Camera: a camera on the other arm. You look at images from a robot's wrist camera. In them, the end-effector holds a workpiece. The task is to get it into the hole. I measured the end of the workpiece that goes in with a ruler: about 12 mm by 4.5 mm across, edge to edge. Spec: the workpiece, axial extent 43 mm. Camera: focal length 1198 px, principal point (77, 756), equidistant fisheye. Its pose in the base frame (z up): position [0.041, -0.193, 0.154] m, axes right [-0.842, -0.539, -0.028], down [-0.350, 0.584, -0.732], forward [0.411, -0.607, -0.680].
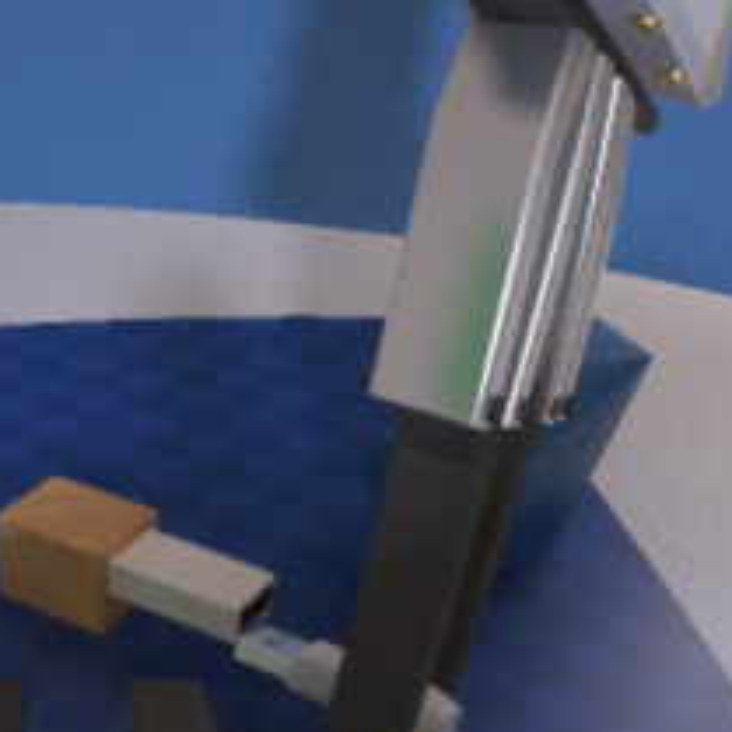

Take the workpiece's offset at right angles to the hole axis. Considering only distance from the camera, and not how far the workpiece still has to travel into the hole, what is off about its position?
It is too close to the camera

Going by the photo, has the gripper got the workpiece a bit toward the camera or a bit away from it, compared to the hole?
A bit toward the camera, 6.6 mm.

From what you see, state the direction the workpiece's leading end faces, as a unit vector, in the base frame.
[1.00, -0.06, 0.01]

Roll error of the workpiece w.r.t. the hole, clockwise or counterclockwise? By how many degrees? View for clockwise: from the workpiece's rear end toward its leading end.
Clockwise, 20.0°

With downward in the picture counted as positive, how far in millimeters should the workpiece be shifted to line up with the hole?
-6.2 mm

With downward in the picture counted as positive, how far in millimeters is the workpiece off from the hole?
+6.2 mm

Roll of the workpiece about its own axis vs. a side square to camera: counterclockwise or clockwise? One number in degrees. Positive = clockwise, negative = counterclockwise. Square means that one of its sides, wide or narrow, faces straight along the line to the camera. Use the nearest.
-20.6

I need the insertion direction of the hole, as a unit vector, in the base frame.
[1.00, -0.07, 0.00]

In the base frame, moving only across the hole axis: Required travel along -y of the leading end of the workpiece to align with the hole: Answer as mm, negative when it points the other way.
9.1

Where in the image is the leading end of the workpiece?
(249, 640)

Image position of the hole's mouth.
(255, 609)

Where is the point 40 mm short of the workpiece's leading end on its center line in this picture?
(436, 719)

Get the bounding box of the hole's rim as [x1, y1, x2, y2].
[238, 583, 271, 635]

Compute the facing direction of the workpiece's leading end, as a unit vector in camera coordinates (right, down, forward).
[-0.81, -0.39, 0.44]

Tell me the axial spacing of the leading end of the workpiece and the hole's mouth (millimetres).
4.0 mm

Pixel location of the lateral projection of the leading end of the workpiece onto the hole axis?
(272, 616)

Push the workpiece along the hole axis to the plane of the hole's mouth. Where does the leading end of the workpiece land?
(231, 633)
